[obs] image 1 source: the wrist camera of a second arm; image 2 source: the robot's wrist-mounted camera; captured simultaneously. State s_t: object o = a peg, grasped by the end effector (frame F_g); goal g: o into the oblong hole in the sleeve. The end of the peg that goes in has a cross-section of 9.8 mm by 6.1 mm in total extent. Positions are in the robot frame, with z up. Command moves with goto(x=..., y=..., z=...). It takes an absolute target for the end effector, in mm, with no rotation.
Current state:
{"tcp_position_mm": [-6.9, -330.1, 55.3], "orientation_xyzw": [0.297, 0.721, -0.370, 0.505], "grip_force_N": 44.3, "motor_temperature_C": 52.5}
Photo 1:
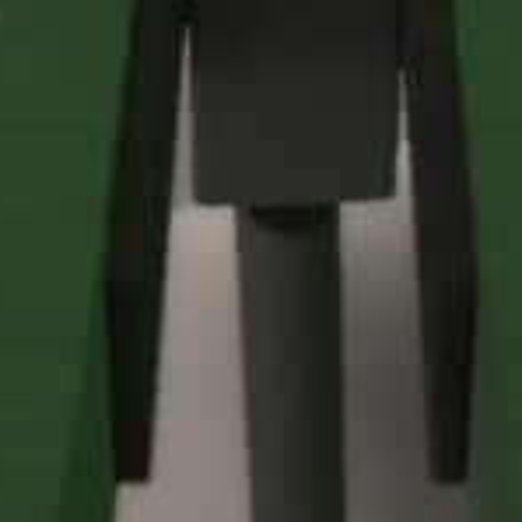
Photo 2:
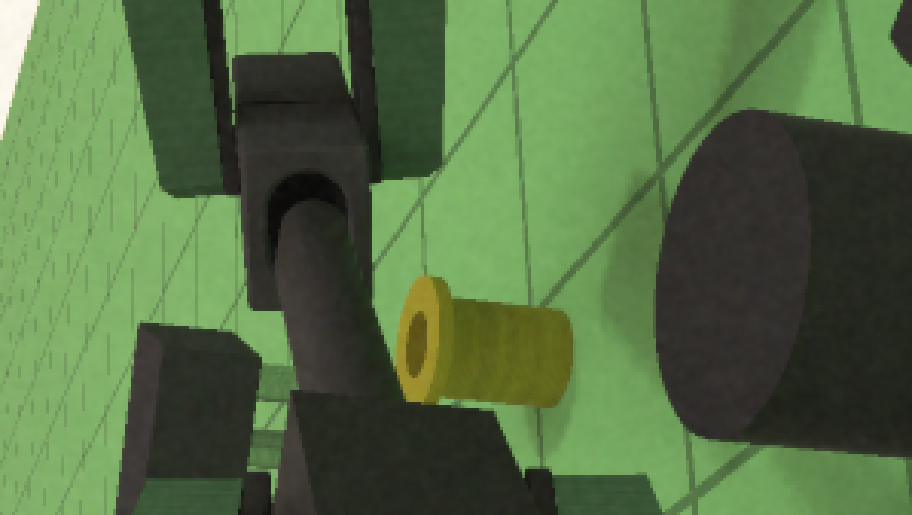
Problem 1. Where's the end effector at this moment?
[-6.9, -330.1, 55.3]
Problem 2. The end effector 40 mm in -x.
goto(x=-46.9, y=-330.1, z=55.3)
